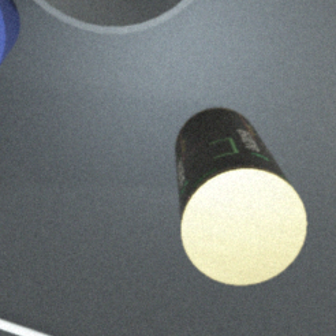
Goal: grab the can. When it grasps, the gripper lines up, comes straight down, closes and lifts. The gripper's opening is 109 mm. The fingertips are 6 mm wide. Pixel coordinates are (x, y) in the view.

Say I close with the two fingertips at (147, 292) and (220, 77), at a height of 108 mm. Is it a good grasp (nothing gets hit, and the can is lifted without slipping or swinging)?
No
